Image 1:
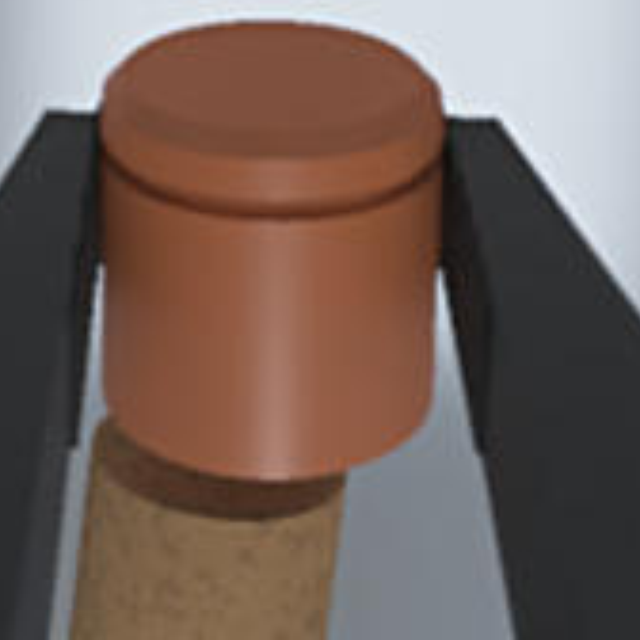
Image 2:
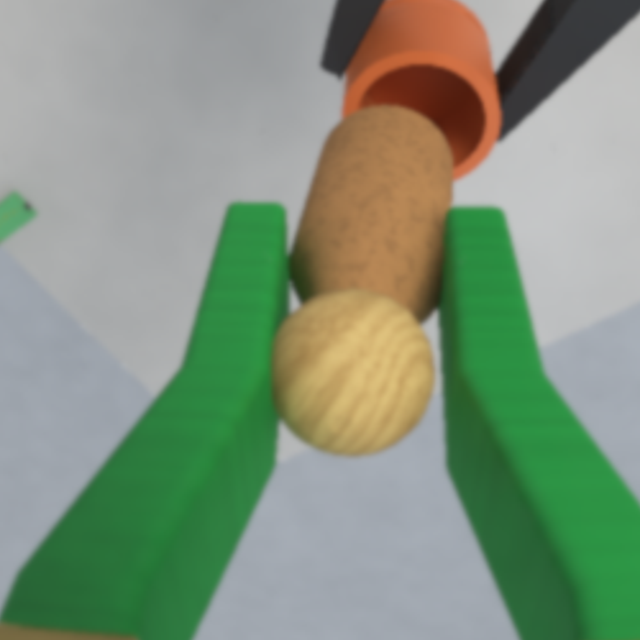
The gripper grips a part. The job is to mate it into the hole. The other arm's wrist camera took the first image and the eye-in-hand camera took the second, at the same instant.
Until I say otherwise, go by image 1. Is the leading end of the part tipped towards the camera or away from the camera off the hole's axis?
Away

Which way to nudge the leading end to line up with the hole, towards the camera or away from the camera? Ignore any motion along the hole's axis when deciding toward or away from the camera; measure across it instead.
Towards

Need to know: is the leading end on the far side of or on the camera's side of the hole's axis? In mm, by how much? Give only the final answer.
Far side, 5 mm

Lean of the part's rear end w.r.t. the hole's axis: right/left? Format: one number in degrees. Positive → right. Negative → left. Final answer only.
-6

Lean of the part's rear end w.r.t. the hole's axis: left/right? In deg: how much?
Left, 6°
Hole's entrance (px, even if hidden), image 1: (267, 381)
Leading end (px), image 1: (220, 446)
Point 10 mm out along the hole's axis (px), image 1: (266, 496)
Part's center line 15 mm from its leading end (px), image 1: (199, 620)
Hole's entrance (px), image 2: (420, 121)
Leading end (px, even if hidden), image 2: (386, 166)
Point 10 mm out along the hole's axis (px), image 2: (421, 154)
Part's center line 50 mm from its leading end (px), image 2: (355, 348)
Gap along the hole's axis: 9 mm
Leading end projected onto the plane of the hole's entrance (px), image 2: (387, 137)
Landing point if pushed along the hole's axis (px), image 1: (221, 347)
